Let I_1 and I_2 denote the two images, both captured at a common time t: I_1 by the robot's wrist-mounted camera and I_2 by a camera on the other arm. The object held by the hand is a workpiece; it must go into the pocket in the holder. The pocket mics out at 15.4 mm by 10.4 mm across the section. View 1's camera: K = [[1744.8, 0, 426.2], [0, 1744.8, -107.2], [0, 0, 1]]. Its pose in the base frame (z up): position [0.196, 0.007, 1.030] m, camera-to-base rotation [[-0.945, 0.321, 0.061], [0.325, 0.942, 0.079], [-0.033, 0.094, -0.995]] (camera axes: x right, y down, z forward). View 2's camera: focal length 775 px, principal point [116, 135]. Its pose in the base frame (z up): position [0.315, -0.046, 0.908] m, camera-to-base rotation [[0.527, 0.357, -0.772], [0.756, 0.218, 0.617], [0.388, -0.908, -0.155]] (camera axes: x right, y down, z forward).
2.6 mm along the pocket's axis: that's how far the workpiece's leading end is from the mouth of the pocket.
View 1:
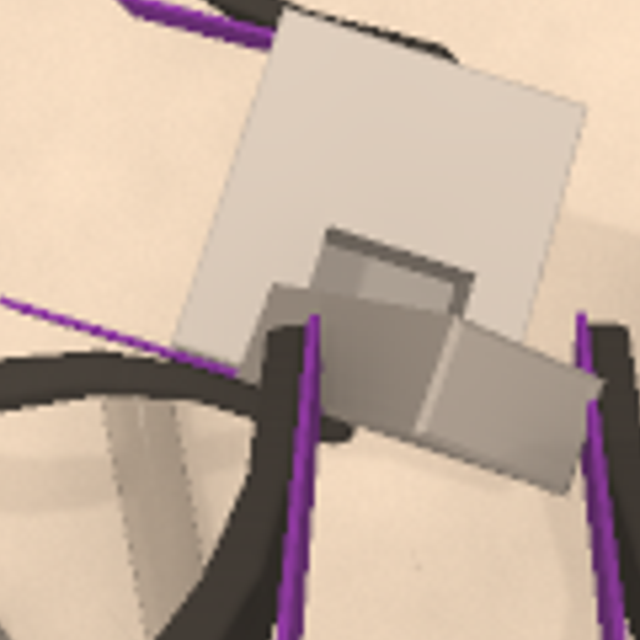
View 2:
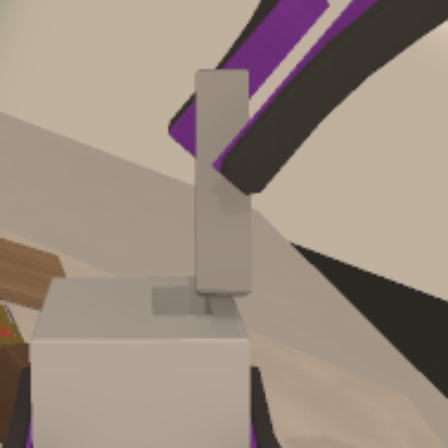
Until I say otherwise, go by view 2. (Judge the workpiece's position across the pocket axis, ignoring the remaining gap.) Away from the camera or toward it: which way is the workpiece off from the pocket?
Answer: toward
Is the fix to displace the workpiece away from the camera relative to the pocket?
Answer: Yes
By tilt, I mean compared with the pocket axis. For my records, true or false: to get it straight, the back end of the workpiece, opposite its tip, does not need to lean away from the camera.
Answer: True
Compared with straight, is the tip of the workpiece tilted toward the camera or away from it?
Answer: The tip is tilted 21° toward the camera.
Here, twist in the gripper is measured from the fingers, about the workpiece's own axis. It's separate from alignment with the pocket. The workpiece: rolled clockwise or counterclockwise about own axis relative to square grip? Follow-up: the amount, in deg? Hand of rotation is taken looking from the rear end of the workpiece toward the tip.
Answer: 23° clockwise
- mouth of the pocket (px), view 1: [386, 301]
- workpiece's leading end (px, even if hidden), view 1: [316, 355]
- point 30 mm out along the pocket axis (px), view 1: [423, 277]
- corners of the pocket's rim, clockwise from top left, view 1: [327, 225], [476, 273], [446, 377], [295, 329]
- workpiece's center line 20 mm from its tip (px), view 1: [406, 379]
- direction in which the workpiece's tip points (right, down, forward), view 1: [-0.44, 0.13, 0.89]
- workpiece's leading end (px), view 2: [222, 295]
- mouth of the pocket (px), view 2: [180, 300]
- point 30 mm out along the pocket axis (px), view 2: [179, 135]
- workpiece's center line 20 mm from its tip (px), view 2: [221, 181]
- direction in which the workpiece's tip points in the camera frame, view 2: [-0.02, 0.97, -0.23]
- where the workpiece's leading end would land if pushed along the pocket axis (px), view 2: [222, 309]
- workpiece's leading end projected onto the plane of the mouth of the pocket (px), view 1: [314, 356]
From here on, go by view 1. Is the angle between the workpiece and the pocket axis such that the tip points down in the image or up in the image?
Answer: up
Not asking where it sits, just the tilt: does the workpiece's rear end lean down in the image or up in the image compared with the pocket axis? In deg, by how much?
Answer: 7° down
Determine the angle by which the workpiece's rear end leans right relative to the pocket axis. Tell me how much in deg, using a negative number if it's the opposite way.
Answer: +19
